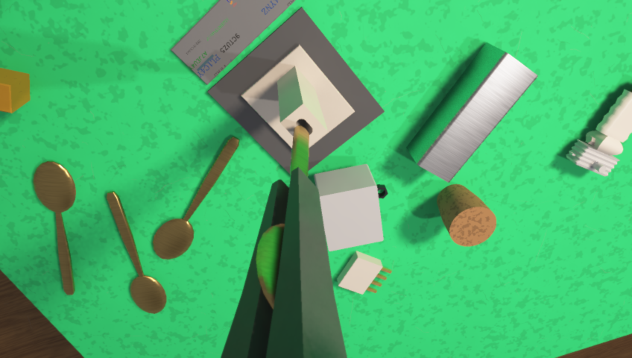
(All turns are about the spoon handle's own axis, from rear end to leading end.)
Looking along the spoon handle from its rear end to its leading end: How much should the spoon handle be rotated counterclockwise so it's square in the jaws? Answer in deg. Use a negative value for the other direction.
-16

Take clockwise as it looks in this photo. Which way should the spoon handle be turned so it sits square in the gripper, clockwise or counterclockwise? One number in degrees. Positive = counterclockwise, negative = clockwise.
-16

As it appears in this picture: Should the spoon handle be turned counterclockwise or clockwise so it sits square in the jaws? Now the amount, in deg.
16° clockwise

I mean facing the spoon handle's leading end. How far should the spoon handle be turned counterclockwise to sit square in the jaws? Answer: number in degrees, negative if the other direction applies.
16
